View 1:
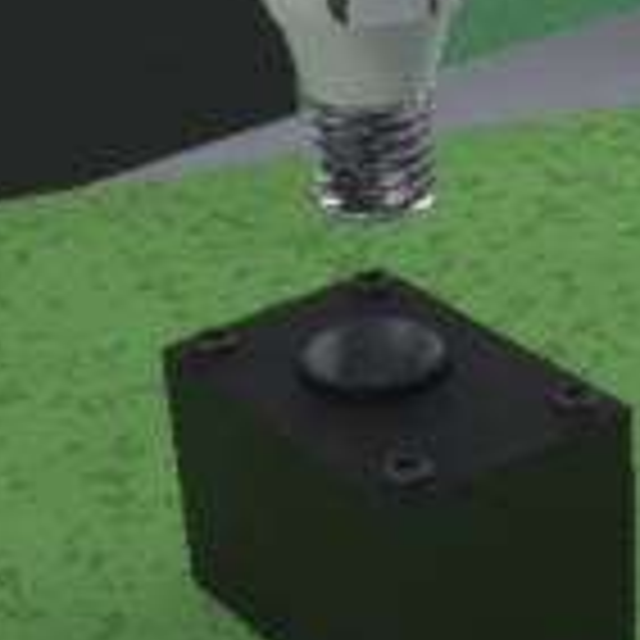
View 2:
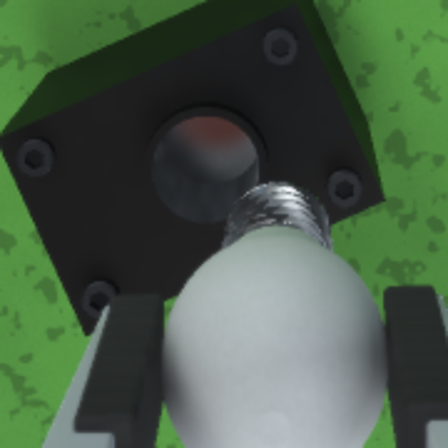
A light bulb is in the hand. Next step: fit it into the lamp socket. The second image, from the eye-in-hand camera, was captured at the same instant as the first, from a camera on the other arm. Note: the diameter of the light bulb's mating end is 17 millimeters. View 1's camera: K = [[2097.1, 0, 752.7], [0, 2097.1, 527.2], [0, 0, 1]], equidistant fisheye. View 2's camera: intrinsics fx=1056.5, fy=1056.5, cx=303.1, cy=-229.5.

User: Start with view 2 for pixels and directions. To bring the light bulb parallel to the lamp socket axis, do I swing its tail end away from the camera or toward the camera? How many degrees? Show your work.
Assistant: Leading end at (278, 232)
30 mm back along its center line: (275, 336)
If it were straight, that would be at (275, 336)
The difference has a component of 0.0 px toward the camera
At about 7.76 px/mm, that's 0.0 / 7.76 = 0.0 mm
Its tail end leans asin(0.0 / 30) = 0° that way
=> 0 degrees

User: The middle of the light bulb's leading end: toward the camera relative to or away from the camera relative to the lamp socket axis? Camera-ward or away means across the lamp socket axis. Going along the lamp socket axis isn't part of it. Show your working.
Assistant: View 2: leading end at (278, 232), lamp socket at (205, 169)
View 1: leading end at (376, 200), lamp socket at (374, 350)
Let g be the gap along the axis, d the offset away from view 2's camera, and s the offset to the right in view 2
s ≈ 12.9 mm
In view 2 it looks 6.9 mm out along the axis: 0.37 g + 0.93 d - 0.08 s = 6.9
In view 1 it looks 20.4 mm out along the axis: 0.89 g + 0.02 d + 0.46 s = 20.4
Solving: g = 16.2 mm, d = 2.1 mm
=> Away

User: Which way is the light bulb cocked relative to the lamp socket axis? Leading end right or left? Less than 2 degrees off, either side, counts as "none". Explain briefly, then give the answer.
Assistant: Leading end at (278, 232)
30 mm back along its center line: (275, 336)
If it were straight, that would be at (275, 336)
The difference has a component of 0.0 px right
At about 7.79 px/mm, that's 0.0 / 7.79 = 0.0 mm
Its tail end leans asin(0.0 / 30) = 0° that way
=> none
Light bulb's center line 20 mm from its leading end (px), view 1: (368, 63)
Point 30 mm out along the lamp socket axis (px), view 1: (360, 144)
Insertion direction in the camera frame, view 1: [-0.02, 0.84, 0.54]
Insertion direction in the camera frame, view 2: [-0.01, -0.01, 1.00]
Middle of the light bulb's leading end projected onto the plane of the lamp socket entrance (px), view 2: (279, 190)
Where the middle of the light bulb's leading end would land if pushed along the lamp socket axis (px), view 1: (382, 306)
